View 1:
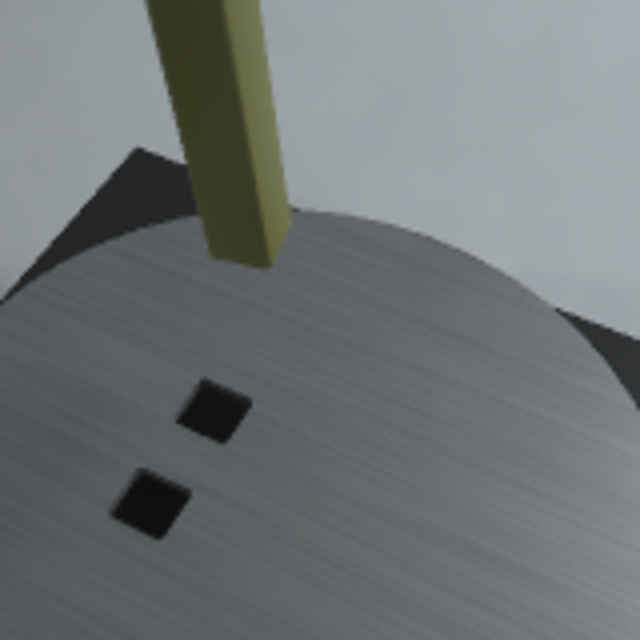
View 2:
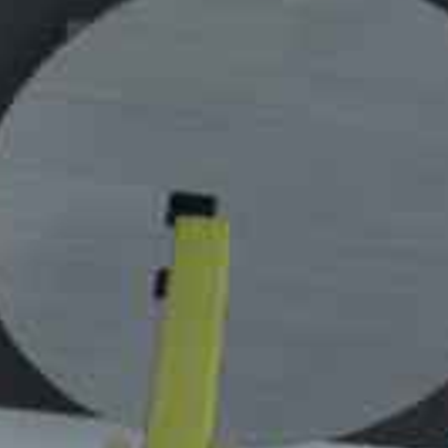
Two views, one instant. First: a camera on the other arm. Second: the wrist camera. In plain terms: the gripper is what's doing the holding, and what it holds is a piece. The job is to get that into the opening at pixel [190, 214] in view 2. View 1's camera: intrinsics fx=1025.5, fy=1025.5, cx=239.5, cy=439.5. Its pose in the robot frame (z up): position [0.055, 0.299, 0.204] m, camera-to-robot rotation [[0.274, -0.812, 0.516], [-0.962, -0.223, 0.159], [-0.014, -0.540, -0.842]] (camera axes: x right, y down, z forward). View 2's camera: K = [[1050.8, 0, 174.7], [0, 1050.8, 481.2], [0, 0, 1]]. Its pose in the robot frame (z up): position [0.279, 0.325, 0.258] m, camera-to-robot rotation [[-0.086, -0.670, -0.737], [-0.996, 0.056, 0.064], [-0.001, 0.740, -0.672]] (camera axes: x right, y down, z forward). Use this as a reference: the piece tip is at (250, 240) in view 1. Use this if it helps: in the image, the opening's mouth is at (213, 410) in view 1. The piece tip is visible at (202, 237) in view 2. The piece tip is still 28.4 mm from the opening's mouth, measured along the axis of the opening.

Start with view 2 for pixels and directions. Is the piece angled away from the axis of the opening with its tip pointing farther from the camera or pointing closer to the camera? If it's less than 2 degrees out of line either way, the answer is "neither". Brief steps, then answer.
If it were straight, the piece would be seen about 35° from end-on
It's seen about 40° from end-on
Its rear end leans 40 - 35 = 5° farther from the camera, so its tip points closer to the camera
Answer: Closer
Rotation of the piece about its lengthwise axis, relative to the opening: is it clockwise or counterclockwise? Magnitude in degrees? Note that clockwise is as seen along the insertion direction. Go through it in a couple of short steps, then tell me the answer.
Across its tip, its midline runs from (179, 235) to (226, 238)
Matched to the opening, that would run from (179, 233) to (226, 241)
So it's rolled about 8° counterclockwise
Answer: Counterclockwise, 8 degrees
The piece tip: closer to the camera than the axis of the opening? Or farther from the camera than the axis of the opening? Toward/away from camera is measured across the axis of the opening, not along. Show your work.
View 2: tip at (202, 237), opening at (190, 214)
View 1: tip at (250, 240), opening at (213, 410)
Let g be the gap along the axis, d the offset away from view 2's camera, and s the offset to the right in view 2
s ≈ 2.3 mm
In view 2 it looks 4.3 mm out along the axis: 0.55 g + 0.83 d - 0.01 s = 4.3
In view 1 it looks 25.6 mm out along the axis: 0.56 g - 0.76 d - 0.32 s = 25.6
Solving: g = 28.5 mm, d = -13.7 mm
Answer: Closer
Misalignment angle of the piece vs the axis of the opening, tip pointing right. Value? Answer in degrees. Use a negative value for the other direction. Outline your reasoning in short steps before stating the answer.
Tip at (202, 237)
30 mm back along its center line: (188, 350)
If it were straight, that would be at (205, 338)
The difference has a component of 17.2 px left
At about 5.76 px/mm, that's 17.2 / 5.76 = 3.0 mm
Its rear end leans asin(3.0 / 30) = 6° that way, so its tip points right
Answer: 6
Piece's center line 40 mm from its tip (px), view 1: (207, 21)
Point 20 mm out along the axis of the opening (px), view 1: (208, 337)
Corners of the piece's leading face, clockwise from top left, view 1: (233, 212), (288, 223), (268, 269), (212, 257)
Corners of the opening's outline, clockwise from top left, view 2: (170, 190), (218, 196), (210, 237), (163, 231)
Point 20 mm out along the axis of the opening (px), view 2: (191, 269)
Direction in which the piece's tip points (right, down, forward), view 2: [0.10, -0.80, 0.59]
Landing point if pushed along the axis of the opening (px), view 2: (200, 158)
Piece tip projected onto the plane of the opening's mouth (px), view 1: (251, 353)
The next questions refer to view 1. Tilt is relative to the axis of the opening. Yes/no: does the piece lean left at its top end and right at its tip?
yes
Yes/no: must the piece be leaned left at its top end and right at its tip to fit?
no
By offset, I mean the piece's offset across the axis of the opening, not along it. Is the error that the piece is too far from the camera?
Yes
